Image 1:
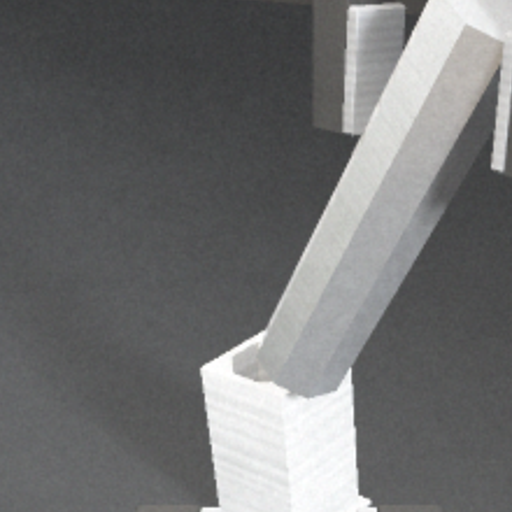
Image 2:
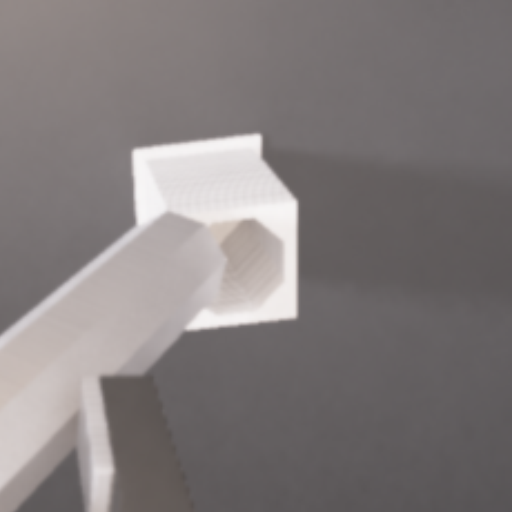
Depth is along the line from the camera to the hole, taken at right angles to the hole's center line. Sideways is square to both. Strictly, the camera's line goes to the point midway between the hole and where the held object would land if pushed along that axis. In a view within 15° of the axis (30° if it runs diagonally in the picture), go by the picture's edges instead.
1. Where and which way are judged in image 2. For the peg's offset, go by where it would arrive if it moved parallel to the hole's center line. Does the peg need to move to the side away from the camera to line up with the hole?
Yes
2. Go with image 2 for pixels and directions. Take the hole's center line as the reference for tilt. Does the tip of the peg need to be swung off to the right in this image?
No.
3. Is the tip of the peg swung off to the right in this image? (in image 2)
Yes.
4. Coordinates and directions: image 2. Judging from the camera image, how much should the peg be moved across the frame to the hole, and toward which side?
8.6 mm toward the right
